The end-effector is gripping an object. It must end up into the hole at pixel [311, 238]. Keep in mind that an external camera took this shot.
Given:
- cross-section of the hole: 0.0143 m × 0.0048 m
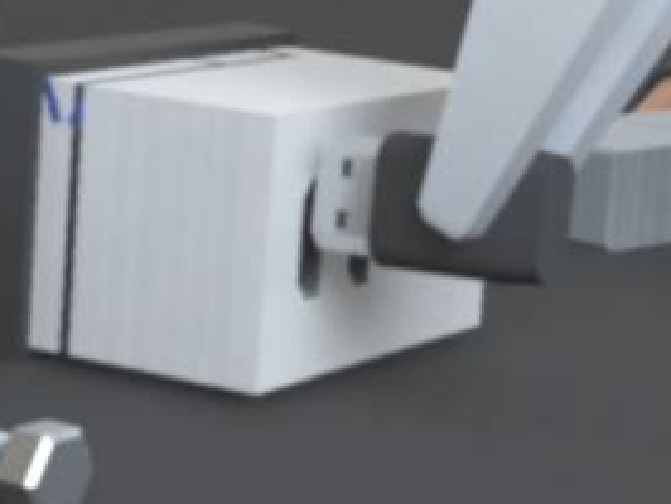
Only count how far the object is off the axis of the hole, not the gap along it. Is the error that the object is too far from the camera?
No
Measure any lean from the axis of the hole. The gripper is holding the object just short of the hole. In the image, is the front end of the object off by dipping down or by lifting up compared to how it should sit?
down
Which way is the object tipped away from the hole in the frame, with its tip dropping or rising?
dropping
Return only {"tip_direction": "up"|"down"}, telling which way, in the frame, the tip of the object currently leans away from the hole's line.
{"tip_direction": "down"}
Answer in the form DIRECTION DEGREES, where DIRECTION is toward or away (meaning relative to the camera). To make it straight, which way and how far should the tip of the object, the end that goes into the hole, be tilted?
toward 5
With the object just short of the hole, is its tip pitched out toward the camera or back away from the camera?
Back away from the camera
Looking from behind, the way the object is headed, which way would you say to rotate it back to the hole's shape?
Counterclockwise.
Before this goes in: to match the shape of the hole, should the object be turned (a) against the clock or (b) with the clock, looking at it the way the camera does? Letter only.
a
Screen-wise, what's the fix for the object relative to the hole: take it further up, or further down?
Take it further down on the screen.
